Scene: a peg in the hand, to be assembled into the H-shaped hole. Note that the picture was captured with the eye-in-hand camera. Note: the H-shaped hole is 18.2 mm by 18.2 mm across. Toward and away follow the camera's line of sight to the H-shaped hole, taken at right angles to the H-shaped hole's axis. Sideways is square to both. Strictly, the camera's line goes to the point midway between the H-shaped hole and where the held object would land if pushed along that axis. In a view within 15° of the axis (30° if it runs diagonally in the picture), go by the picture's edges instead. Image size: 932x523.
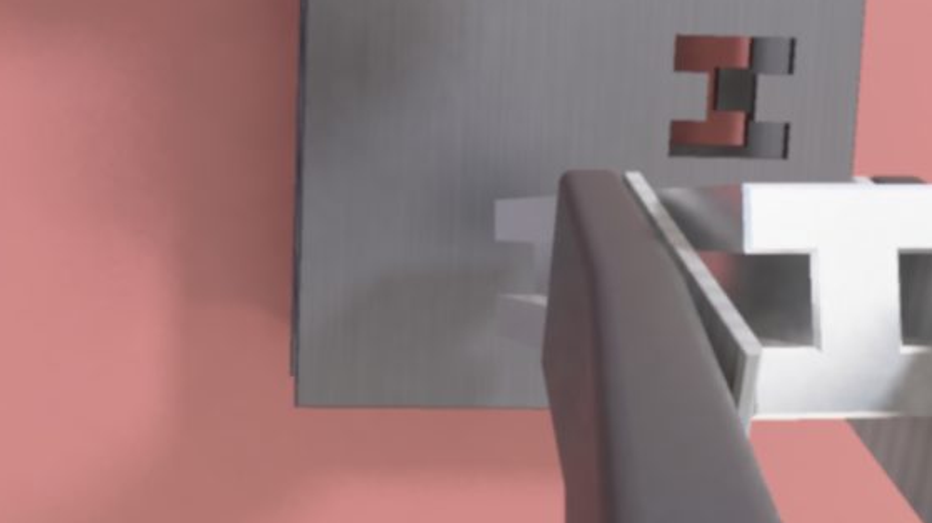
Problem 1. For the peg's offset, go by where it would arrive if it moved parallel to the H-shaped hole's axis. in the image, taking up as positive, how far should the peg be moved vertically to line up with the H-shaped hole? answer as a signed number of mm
+31.9 mm
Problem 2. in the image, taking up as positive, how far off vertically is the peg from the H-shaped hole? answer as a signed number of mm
-31.9 mm
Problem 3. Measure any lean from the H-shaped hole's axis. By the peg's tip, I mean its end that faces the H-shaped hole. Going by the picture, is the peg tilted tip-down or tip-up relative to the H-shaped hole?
tip-down
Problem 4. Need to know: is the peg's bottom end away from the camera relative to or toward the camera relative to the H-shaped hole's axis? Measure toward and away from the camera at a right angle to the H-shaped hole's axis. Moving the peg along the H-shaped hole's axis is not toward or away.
Toward
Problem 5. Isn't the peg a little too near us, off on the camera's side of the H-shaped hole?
Yes
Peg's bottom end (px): (559, 267)
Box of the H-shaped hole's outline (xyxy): [668, 34, 795, 159]
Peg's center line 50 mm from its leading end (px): (730, 286)
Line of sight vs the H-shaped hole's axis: 23°
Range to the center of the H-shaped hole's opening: 19.3 cm
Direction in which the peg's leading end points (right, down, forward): [-0.12, 0.08, 0.99]
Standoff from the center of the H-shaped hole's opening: 0.0169 m
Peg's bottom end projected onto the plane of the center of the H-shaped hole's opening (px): (529, 241)
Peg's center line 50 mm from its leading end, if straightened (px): (698, 387)
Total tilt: 12°
